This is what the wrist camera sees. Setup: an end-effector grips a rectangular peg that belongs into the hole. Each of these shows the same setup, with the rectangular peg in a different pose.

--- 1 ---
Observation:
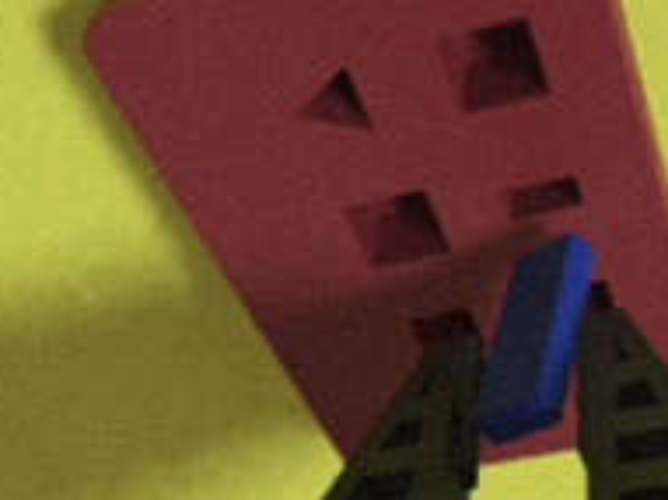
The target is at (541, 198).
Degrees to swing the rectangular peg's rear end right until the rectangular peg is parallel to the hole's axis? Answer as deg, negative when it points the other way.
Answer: 11

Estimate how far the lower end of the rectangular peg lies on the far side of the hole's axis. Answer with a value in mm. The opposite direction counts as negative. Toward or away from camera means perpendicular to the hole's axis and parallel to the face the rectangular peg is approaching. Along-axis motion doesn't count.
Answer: 4.6

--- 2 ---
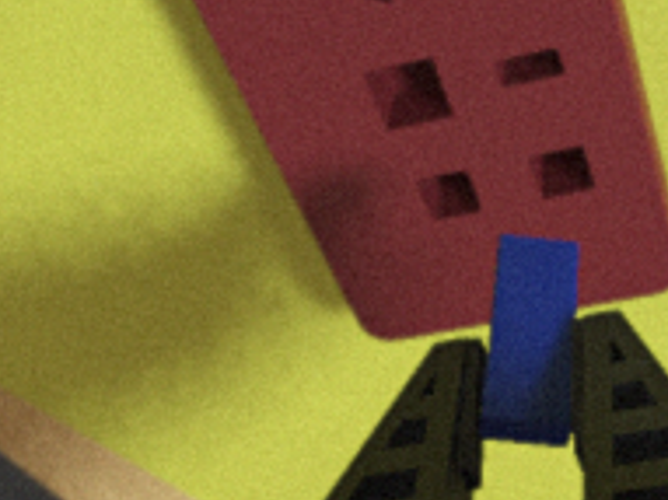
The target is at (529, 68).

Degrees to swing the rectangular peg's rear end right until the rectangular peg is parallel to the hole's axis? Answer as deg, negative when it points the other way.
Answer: 2

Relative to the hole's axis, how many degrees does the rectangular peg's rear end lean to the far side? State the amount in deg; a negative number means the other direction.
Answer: 7

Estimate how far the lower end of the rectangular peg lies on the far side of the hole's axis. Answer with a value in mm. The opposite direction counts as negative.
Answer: 0.4

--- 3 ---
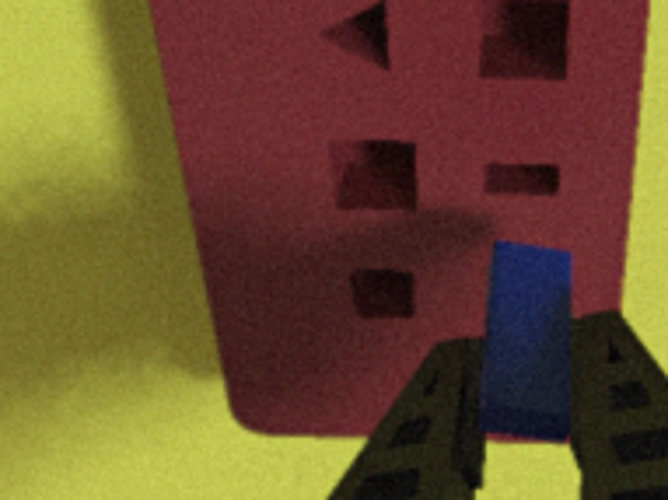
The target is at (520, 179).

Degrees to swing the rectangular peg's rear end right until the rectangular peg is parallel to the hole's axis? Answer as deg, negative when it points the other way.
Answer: 0

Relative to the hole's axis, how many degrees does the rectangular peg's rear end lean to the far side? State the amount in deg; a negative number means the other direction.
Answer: 3

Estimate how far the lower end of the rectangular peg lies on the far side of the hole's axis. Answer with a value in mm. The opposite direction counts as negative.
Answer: 4.2

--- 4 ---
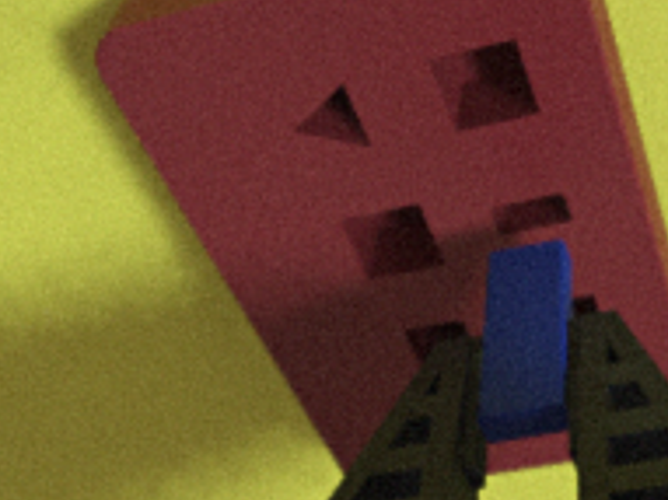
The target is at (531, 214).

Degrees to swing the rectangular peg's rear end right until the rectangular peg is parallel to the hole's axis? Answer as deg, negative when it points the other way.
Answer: 0

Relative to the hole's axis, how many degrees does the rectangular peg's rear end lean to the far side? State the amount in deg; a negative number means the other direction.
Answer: 0

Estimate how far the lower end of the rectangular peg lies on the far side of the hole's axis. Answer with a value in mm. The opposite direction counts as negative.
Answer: 0.0

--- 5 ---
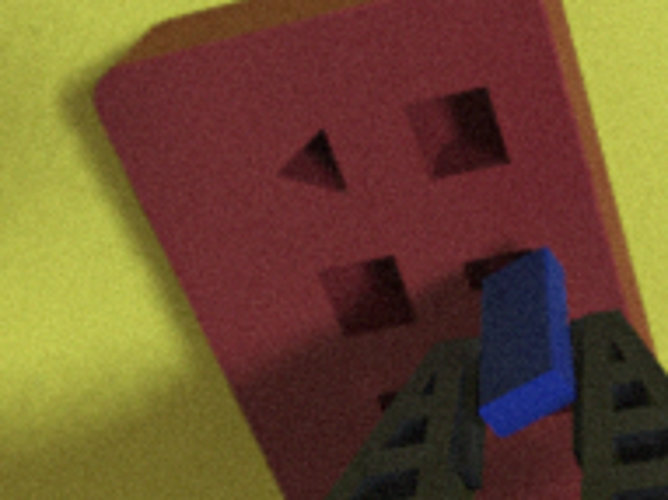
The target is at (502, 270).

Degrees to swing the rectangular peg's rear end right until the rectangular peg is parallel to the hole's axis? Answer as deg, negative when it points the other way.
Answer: -5

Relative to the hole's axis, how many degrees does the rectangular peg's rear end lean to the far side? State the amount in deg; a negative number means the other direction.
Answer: -2

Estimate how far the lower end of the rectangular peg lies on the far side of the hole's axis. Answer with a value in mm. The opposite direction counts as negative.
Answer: -4.3

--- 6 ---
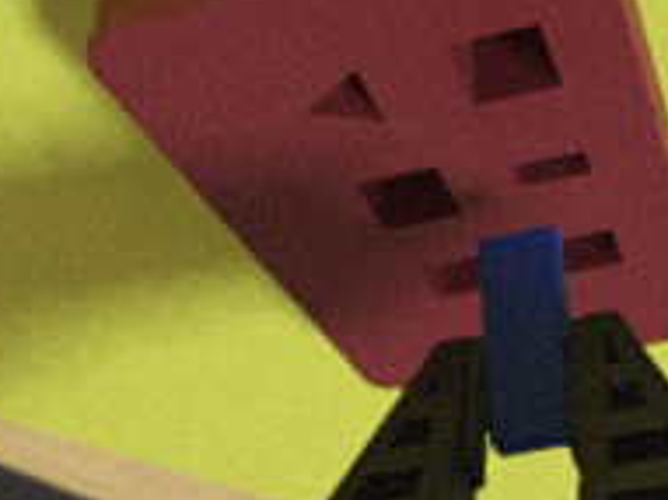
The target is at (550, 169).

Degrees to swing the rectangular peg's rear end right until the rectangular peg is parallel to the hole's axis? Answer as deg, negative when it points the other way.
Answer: -1

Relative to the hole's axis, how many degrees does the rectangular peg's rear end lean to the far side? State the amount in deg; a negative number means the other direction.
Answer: 1

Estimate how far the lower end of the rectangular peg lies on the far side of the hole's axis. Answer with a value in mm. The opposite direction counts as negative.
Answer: -0.4

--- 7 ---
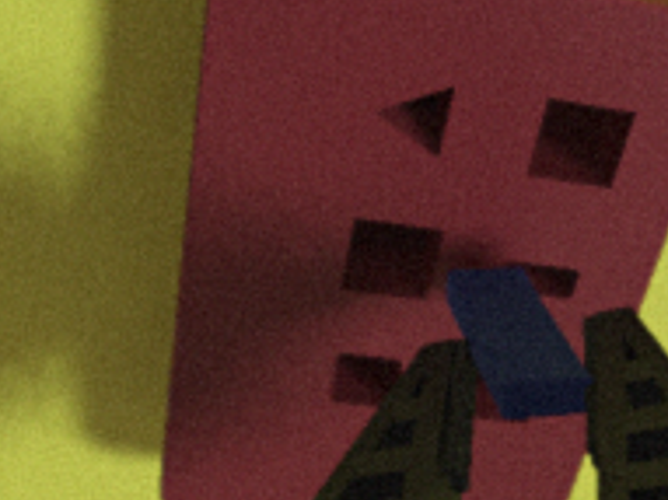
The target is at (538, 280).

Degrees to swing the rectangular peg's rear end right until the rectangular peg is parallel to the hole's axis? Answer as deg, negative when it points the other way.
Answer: -12

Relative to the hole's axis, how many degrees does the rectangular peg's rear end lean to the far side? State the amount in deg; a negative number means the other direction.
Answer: -8

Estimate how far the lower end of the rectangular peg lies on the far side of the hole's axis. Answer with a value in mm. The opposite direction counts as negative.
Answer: -2.2

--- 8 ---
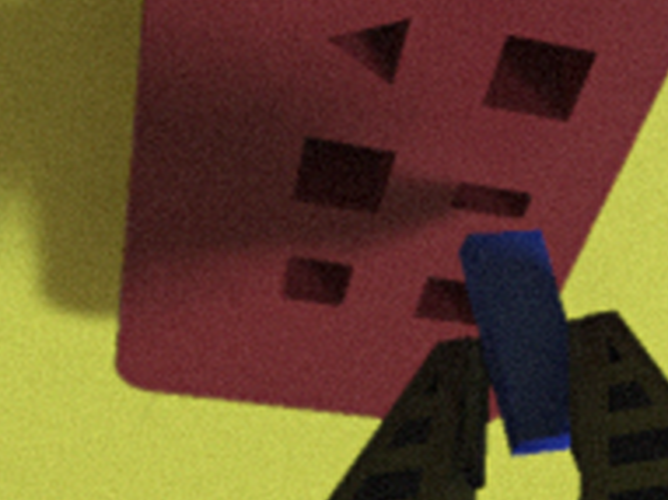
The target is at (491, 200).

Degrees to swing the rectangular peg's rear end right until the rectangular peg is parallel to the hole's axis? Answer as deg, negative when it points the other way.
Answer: -10

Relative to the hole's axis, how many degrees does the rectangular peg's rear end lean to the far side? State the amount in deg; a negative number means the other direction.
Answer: 14

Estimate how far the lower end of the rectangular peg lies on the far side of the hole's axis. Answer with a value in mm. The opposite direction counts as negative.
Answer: -2.4
